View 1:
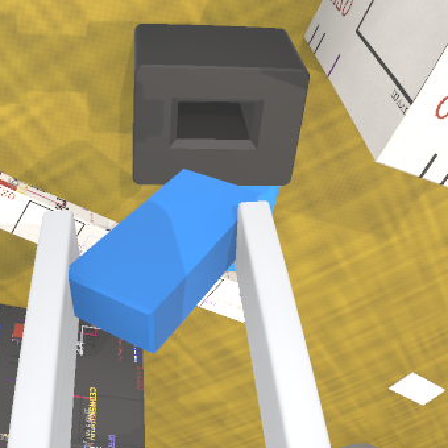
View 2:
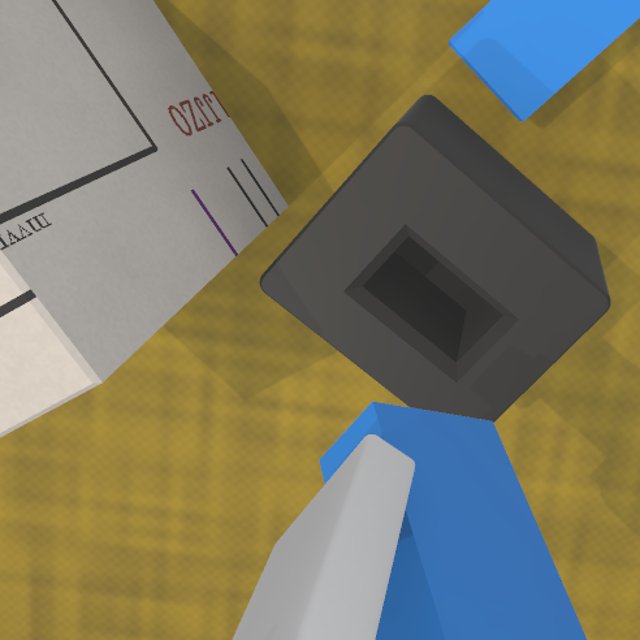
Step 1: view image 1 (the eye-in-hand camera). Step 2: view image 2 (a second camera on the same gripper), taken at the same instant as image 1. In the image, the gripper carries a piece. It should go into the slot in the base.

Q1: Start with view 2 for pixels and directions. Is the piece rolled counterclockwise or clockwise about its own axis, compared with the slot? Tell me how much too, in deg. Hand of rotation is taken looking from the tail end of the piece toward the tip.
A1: counterclockwise, 4.0°

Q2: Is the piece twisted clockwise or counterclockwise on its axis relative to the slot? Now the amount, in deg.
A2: counterclockwise, 4.0°

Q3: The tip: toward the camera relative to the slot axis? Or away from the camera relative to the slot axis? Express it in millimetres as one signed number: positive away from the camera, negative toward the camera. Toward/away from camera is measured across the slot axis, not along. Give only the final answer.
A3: +2

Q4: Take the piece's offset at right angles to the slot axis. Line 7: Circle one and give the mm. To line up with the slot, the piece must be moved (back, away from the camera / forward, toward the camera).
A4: Forward, toward the camera, 2 mm

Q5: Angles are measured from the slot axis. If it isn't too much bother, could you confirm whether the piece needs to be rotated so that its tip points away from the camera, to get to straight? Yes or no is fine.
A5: Yes

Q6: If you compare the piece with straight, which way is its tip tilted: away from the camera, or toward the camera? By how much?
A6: Toward the camera, 19.3 degrees

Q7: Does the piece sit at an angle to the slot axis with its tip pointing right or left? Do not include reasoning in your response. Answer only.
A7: left

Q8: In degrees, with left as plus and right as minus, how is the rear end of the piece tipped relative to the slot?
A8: -29.7°
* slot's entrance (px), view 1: (216, 124)
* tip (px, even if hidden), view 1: (222, 199)
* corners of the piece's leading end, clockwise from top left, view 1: (187, 170), (259, 193), (256, 228), (187, 204)
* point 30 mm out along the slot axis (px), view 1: (229, 188)
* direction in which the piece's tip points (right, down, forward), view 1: [0.54, -0.42, 0.73]
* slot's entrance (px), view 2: (431, 305)
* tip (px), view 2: (409, 435)
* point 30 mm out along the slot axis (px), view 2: (403, 400)
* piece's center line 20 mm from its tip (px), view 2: (461, 589)
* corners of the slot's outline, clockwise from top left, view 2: (406, 239), (503, 320), (455, 368), (359, 290)
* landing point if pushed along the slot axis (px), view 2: (440, 316)
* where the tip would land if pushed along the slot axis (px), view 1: (207, 122)
